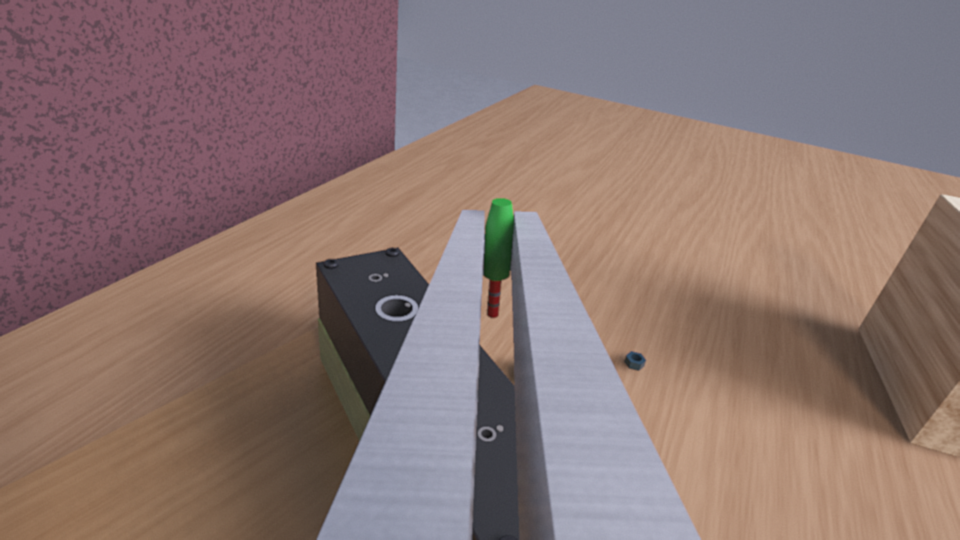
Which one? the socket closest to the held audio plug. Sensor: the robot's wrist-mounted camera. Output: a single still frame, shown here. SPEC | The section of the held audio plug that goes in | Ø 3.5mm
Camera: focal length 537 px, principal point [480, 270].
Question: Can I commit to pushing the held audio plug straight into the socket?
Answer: Not yet. Swing the held audio plug's top 3 deg right, pivoting on its bottom. Move the held audio plug 4 mm right and 5 mm toward the camera. Then guide it straight in.
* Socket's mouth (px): [487, 433]
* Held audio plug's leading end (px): [492, 316]
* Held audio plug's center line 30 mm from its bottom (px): [500, 218]
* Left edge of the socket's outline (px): [480, 432]
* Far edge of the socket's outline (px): [487, 429]
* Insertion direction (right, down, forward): [-0.11, 0.84, 0.53]
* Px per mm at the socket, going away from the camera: 2.5
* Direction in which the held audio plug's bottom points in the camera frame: [-0.05, 0.85, 0.52]
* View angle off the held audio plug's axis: 54 deg
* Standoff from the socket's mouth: 42 mm
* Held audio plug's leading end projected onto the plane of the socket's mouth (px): [477, 420]
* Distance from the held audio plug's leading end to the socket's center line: 6 mm
